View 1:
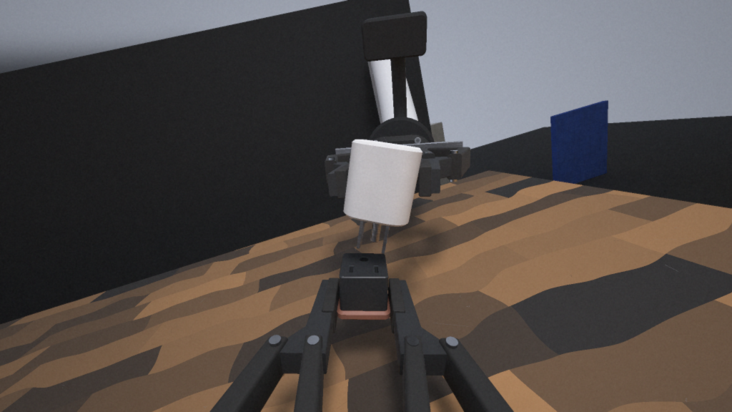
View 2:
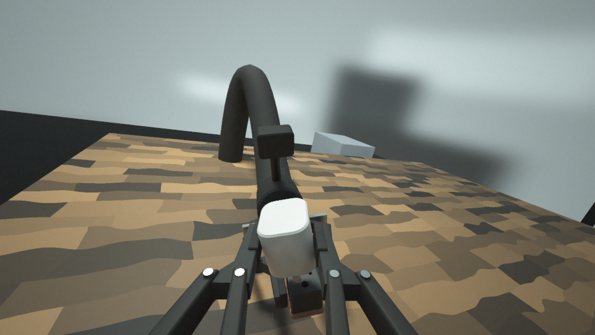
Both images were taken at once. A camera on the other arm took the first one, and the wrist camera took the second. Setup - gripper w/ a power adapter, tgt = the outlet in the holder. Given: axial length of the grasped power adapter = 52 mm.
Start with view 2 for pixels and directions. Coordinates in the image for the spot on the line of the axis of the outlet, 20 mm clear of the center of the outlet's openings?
[302, 257]
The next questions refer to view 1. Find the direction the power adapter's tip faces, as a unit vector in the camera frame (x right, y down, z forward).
[-0.14, 0.95, 0.28]
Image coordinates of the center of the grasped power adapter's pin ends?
[372, 245]
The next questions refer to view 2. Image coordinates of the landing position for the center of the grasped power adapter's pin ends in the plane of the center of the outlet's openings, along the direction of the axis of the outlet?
[298, 282]
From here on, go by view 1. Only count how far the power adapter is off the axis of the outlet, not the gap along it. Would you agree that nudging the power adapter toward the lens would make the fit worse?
No
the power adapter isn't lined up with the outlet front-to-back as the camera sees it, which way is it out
back, away from the camera
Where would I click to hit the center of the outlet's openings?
[363, 264]
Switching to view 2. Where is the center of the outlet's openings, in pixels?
[303, 277]
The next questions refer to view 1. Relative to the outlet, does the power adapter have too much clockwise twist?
Yes.
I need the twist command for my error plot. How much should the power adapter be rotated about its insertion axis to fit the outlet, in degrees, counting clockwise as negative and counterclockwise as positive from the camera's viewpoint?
10°
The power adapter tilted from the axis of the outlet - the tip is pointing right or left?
left
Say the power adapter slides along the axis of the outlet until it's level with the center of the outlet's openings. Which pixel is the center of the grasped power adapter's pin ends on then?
[372, 261]
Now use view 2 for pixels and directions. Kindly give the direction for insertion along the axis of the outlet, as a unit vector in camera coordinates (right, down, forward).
[0.05, 0.92, 0.38]
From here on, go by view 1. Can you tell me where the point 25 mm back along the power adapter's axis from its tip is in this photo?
[380, 199]
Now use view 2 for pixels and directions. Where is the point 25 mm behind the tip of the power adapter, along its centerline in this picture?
[291, 247]
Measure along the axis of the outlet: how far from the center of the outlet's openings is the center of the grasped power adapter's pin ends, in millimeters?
9 mm
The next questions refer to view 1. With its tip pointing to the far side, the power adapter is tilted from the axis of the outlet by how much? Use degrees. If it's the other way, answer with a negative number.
-1
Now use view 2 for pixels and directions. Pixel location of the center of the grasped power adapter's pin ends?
[297, 273]
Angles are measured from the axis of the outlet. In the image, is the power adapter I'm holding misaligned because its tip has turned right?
Yes
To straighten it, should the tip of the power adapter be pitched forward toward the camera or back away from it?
The tip should be pitched forward toward the camera.
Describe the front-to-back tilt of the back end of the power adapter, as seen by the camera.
Leaning toward the camera
